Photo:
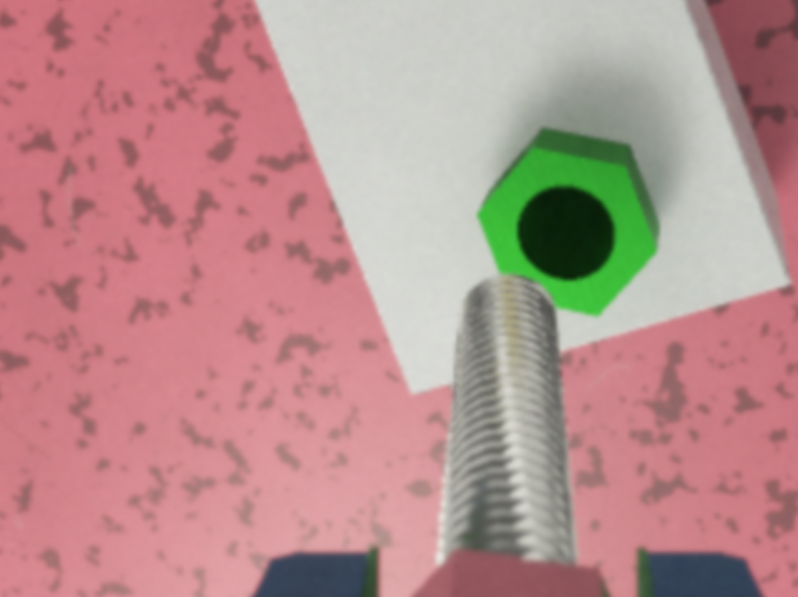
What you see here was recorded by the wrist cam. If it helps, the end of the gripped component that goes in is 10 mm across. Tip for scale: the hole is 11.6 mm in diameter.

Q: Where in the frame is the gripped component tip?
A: (507, 317)
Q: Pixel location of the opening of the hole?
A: (565, 233)
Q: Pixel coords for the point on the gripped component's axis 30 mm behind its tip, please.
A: (507, 521)
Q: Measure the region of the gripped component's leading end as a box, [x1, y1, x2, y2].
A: [458, 272, 556, 362]
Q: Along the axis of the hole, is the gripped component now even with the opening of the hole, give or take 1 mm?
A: no
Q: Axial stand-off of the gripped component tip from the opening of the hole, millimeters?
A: 23 mm
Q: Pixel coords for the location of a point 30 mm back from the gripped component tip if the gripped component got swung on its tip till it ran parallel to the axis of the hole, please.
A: (442, 493)
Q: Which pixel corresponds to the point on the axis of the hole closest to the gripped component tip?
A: (539, 318)
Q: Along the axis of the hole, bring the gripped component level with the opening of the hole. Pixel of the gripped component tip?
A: (539, 232)
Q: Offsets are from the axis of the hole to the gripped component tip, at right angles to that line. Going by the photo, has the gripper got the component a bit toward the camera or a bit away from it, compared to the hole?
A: A bit away from the camera, 1 mm.
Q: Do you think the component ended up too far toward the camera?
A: No
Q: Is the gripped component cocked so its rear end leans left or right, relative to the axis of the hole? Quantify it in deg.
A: right, 10°
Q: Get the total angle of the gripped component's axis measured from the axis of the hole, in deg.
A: 10°
